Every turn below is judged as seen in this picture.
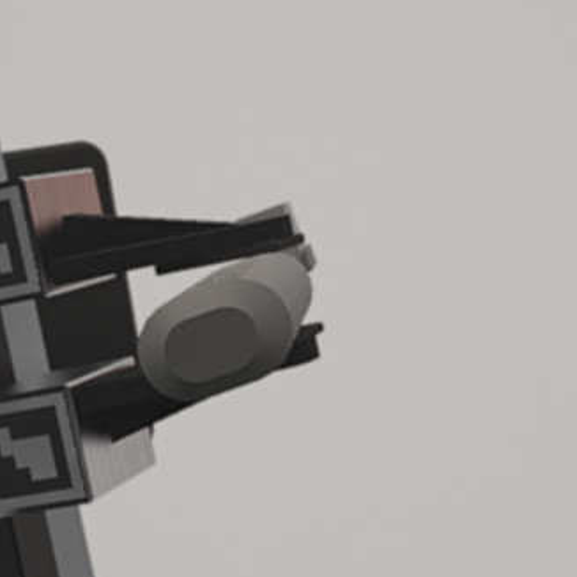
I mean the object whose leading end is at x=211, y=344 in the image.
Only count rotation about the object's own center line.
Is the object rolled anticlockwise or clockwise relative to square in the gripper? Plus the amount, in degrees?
anticlockwise, 8°
